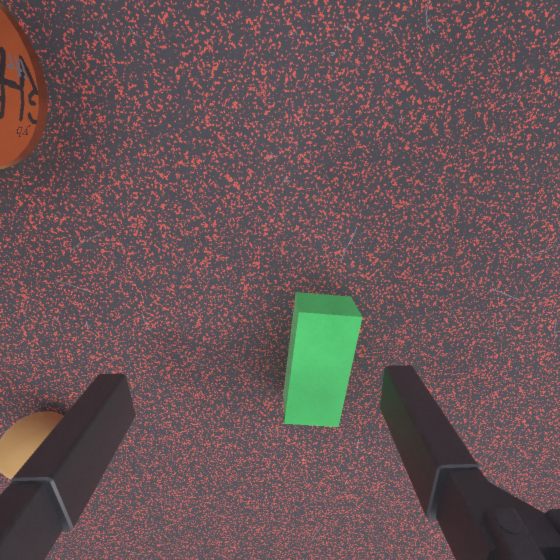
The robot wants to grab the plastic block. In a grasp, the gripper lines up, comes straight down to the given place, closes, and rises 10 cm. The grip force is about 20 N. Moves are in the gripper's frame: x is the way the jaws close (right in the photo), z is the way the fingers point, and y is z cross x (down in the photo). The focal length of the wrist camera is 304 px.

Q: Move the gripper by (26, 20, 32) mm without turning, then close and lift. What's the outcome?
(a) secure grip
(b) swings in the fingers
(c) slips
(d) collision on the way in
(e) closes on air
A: a

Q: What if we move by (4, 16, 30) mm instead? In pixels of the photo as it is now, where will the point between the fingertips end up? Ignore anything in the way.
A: (270, 376)
